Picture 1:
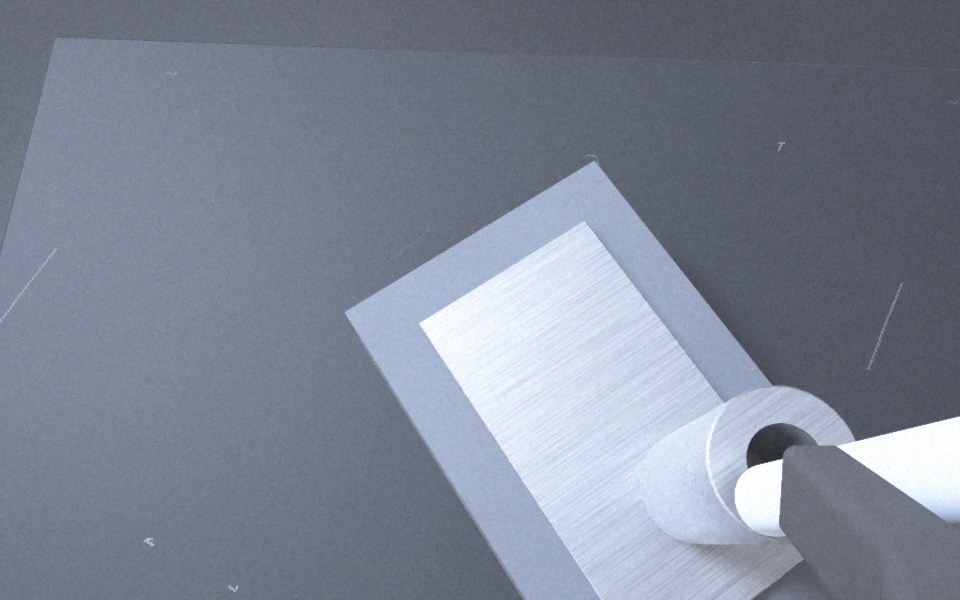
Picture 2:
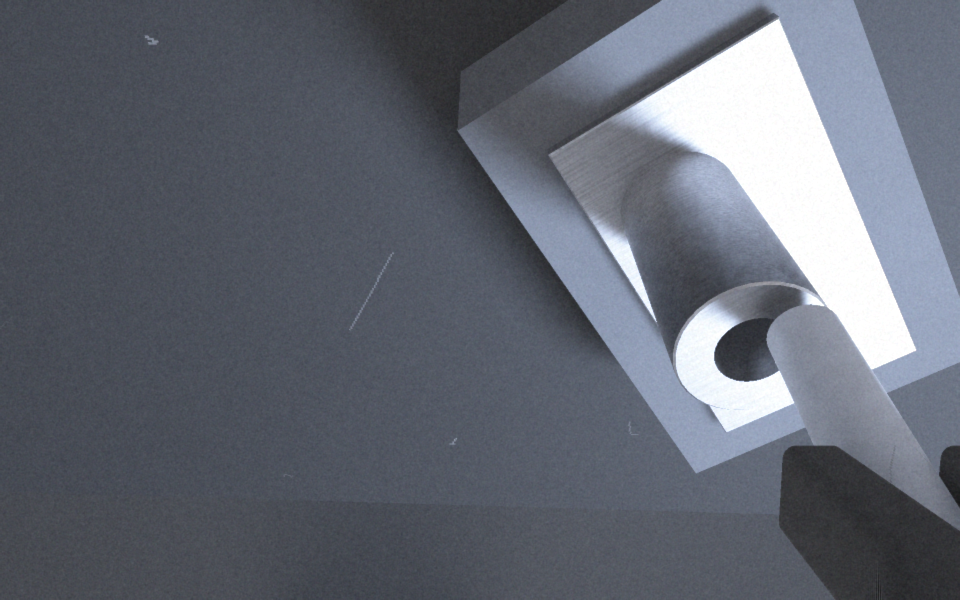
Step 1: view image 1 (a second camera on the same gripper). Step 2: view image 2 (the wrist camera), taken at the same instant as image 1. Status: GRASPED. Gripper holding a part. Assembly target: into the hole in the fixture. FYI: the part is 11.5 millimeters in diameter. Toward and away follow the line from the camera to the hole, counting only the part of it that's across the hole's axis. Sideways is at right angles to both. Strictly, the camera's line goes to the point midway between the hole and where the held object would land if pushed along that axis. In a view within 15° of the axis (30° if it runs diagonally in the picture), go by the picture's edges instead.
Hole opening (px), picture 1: (785, 462)
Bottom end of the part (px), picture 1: (769, 499)
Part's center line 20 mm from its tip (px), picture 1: (830, 492)
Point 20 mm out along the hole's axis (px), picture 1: (839, 447)
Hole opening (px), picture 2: (754, 350)
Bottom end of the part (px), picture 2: (803, 334)
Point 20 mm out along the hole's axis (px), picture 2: (796, 432)
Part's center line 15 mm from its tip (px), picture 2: (837, 395)
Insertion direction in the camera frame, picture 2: [0.00, -0.55, 0.84]
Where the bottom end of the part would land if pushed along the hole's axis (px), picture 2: (794, 318)
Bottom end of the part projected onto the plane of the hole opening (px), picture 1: (759, 501)
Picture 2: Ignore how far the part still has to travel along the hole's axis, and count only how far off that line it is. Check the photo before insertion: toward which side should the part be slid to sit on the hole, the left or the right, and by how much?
The left, 8.1 mm
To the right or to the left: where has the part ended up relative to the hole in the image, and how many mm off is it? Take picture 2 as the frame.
To the right, 8.1 mm
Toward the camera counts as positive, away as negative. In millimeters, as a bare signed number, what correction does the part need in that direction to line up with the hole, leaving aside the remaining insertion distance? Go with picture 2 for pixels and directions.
-2.5
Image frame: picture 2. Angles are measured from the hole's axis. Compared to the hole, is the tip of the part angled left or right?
Right.
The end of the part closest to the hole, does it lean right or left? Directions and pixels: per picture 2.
It leans right.
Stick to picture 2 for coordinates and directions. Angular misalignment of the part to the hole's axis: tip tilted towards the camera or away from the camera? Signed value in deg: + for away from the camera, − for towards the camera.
2
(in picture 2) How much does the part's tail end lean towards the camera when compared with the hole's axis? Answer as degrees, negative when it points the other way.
2
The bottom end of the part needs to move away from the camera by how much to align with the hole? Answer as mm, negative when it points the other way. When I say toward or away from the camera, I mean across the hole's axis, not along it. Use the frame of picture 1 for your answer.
6.4
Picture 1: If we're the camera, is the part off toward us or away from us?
toward us
